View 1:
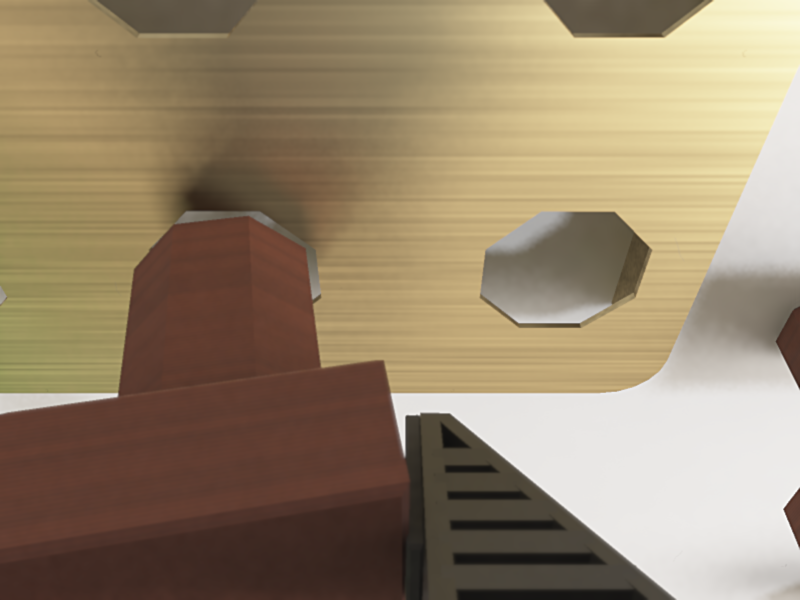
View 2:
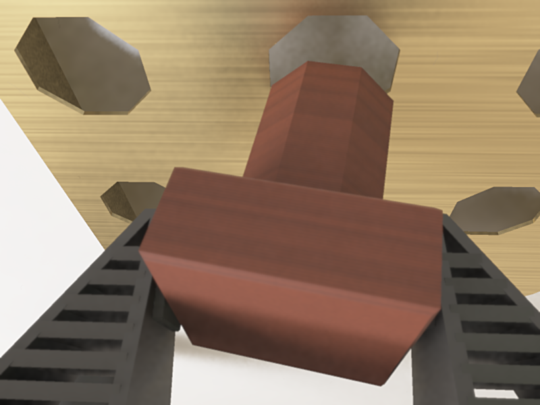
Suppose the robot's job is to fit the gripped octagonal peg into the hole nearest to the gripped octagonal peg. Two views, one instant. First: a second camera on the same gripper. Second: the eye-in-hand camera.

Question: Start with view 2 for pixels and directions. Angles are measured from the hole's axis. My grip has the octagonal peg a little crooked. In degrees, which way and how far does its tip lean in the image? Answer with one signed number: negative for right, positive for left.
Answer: -10°
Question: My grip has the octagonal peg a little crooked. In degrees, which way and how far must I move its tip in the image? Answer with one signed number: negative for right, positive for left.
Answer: 10°
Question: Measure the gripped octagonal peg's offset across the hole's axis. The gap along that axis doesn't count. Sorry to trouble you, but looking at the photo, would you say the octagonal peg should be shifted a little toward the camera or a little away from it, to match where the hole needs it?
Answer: toward
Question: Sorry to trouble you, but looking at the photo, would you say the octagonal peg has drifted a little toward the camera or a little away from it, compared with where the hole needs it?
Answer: away
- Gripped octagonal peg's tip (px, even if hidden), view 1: (227, 278)
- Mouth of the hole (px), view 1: (238, 274)
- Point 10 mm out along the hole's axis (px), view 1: (229, 311)
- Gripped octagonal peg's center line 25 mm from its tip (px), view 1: (228, 386)
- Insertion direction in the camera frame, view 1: [0.00, -0.72, 0.69]
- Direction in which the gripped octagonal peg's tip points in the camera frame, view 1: [-0.18, -0.71, 0.68]
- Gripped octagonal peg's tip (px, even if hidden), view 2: (330, 107)
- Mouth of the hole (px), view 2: (331, 71)
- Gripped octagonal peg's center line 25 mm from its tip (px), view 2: (314, 185)
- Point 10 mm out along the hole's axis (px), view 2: (333, 99)
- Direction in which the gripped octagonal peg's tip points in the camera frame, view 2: [0.22, -0.81, 0.54]
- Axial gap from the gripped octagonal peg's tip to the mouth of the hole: 7.1 mm
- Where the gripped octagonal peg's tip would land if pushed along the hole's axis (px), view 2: (329, 88)
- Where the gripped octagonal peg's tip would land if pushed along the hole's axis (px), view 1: (233, 253)
